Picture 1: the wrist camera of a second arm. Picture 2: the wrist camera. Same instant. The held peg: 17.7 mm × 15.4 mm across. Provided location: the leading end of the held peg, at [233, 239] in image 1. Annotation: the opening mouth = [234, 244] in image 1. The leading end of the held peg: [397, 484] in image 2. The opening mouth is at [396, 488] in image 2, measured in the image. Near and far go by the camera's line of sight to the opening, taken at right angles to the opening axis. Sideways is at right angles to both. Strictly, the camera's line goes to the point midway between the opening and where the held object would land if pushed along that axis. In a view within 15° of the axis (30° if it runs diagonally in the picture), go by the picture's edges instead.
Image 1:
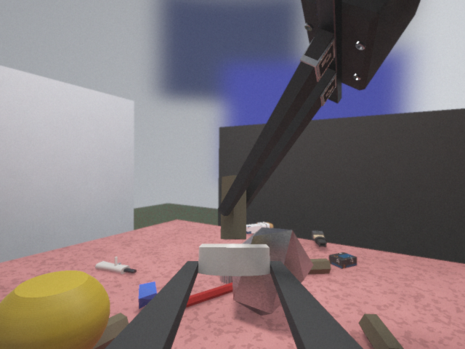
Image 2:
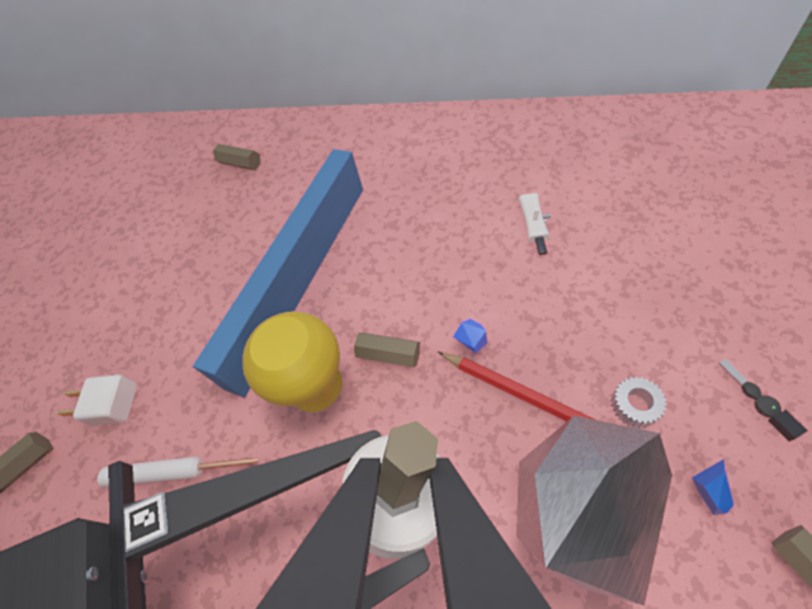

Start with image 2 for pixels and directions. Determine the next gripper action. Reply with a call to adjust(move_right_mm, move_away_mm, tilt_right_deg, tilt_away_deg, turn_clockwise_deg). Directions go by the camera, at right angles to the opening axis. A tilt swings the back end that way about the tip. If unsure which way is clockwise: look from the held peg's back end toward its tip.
adjust(0.4, -0.5, 0, 0, 0)
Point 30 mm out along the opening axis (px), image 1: [234, 195]
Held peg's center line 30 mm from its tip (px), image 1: [234, 191]
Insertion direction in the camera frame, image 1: [-0.01, 0.96, -0.27]
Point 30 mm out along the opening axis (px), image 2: [407, 461]
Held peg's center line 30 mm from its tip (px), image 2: [408, 456]
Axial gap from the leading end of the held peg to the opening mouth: 3 mm
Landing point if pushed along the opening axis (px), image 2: [396, 486]
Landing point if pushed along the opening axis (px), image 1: [233, 244]
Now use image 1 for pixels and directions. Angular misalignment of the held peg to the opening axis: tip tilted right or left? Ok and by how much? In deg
0°
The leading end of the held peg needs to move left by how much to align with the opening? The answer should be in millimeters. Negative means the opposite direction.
-1
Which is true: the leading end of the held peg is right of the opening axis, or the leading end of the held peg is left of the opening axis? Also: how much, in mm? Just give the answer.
Left, 1 mm
